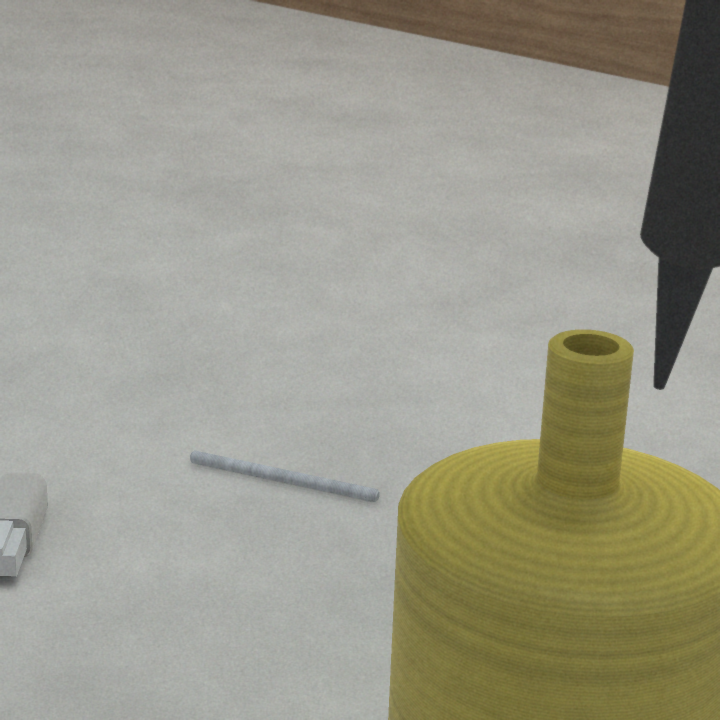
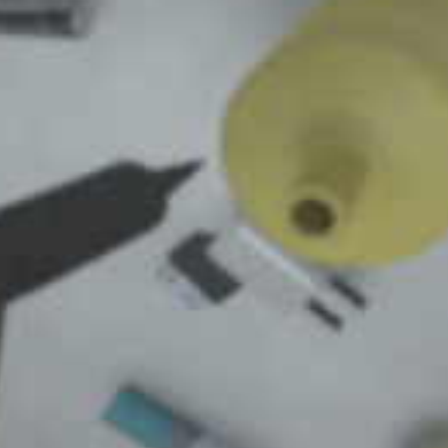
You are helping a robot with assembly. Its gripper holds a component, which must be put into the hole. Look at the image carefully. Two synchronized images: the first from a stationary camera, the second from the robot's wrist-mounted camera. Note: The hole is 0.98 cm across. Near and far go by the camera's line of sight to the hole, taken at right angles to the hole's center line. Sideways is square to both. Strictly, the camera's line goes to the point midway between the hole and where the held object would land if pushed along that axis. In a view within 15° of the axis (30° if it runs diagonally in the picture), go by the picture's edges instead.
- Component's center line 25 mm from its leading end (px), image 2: [138, 194]
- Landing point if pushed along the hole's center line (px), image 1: [656, 406]
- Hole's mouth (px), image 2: [312, 217]
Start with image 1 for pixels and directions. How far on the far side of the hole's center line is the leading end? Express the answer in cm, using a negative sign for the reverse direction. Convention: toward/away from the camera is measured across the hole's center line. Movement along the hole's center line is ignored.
-2.31
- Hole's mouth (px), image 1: [591, 344]
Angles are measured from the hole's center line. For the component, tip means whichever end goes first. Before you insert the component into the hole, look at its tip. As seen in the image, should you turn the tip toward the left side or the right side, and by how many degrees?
The right side, 4 degrees
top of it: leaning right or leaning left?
right
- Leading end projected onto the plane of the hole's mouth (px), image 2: [207, 156]
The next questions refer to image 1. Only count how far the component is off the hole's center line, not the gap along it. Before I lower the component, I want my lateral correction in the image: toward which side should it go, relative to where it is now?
The left.
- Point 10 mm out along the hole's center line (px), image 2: [301, 238]
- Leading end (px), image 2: [202, 162]
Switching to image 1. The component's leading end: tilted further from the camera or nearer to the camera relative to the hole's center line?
Further
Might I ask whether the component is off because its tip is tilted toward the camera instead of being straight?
No
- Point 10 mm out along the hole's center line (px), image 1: [596, 290]
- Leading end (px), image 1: [659, 386]
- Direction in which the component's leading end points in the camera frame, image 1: [-0.07, 0.83, 0.55]
